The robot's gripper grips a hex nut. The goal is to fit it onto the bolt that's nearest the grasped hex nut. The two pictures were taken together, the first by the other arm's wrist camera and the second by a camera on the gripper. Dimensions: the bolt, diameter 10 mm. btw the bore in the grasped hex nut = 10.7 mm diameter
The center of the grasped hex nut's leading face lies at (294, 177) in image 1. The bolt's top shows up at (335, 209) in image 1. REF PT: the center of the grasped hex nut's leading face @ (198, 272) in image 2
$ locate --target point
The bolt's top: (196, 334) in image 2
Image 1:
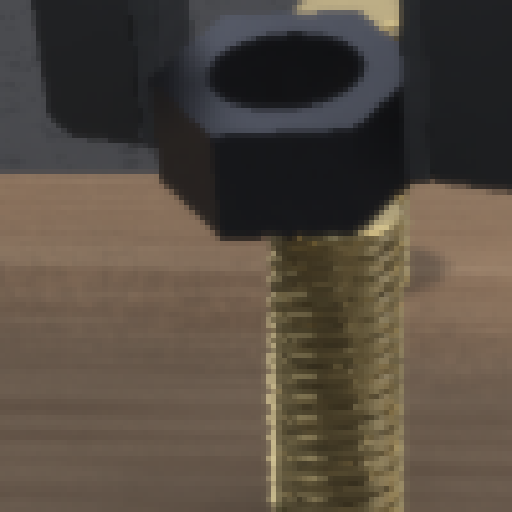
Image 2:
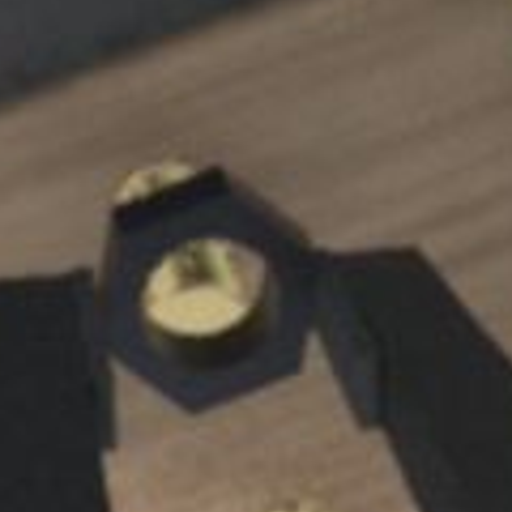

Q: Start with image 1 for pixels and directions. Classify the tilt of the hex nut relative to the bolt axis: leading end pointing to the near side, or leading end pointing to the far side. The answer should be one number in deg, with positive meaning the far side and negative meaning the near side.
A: 9.2
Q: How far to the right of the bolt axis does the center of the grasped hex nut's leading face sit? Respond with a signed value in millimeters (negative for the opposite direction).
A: -2.9
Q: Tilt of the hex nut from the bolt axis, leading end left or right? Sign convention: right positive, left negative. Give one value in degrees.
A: 3.3
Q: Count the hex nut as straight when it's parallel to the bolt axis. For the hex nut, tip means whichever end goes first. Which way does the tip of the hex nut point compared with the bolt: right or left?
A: Right
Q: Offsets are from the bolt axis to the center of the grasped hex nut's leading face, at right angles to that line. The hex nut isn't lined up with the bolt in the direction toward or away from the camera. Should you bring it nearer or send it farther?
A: Farther
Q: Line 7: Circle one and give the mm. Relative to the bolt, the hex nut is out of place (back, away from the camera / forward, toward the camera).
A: Forward, toward the camera, 9.0 mm
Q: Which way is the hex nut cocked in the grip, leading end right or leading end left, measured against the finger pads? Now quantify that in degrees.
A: 0.1° left
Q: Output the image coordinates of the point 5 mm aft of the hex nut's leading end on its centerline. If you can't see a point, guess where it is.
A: (289, 115)
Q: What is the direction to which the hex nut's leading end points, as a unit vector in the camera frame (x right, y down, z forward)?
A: [0.15, 0.83, 0.54]
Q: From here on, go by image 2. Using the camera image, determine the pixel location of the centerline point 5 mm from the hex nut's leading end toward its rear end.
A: (206, 291)
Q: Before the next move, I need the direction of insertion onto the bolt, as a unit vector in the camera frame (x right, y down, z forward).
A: [-0.01, -0.32, 0.95]
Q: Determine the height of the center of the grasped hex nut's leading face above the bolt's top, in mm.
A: 6.2
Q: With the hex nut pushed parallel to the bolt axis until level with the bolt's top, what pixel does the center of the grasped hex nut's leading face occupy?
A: (189, 237)
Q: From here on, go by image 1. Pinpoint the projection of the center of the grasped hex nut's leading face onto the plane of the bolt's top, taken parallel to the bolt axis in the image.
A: (294, 260)
